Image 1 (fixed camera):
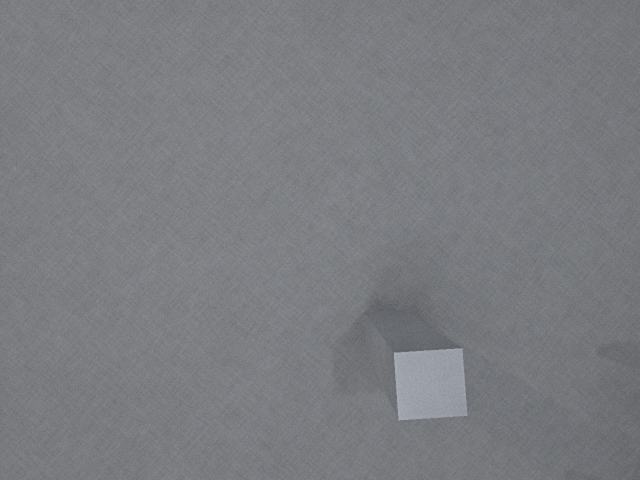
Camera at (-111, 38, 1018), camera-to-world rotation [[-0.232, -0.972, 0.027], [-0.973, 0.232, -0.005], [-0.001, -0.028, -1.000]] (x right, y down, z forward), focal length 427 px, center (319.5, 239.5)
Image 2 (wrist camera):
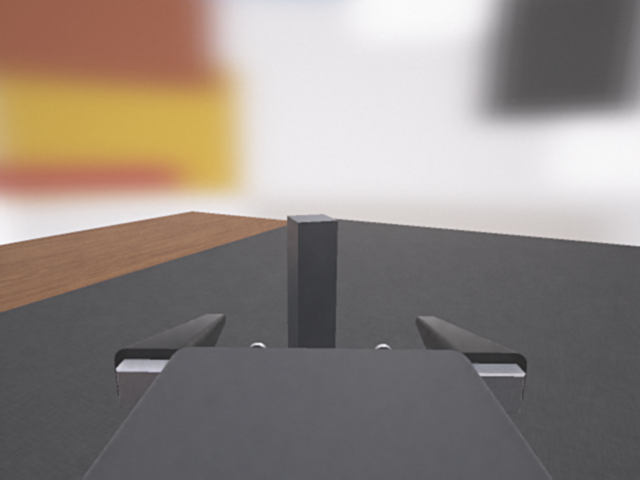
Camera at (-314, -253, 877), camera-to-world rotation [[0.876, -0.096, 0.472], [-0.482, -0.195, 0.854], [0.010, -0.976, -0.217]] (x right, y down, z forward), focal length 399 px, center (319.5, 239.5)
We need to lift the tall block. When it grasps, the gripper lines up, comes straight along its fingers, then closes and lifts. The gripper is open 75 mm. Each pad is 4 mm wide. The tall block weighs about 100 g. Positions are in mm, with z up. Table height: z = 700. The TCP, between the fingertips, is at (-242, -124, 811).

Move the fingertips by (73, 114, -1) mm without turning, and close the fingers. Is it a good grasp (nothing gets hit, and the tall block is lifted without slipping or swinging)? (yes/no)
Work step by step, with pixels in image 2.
Open fingertips: (281, 243) and (384, 244)
Their height above the table: 111 mm
Way in: clear.
The fingers overlap it by 11 mm from their tips.
They only catch its edge, so the first finger pushes it aside.
Answer: no
